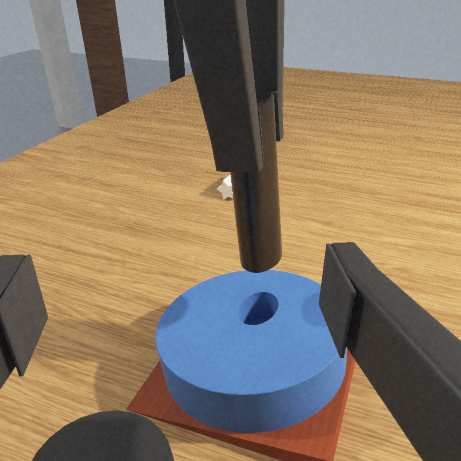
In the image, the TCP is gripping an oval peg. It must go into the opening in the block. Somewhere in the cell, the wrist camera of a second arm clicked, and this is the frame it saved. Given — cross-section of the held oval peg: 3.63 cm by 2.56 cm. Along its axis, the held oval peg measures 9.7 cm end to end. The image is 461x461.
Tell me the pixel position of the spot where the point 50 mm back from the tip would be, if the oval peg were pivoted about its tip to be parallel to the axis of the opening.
[255, 183]
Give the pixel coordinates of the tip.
[261, 258]
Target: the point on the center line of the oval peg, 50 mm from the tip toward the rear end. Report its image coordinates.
[255, 183]
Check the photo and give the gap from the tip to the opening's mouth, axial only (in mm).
40.5 mm
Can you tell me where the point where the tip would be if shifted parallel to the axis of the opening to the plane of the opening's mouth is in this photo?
[265, 308]
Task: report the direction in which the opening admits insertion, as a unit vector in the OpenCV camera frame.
[0.10, 0.82, 0.57]
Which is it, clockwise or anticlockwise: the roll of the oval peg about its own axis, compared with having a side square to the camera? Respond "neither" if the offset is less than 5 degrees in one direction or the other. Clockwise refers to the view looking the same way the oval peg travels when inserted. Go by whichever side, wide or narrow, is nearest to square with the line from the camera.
clockwise
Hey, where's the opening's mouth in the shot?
[258, 307]
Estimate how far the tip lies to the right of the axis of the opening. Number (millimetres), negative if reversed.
5.1
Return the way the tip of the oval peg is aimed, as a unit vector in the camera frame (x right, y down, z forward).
[0.10, 0.82, 0.57]
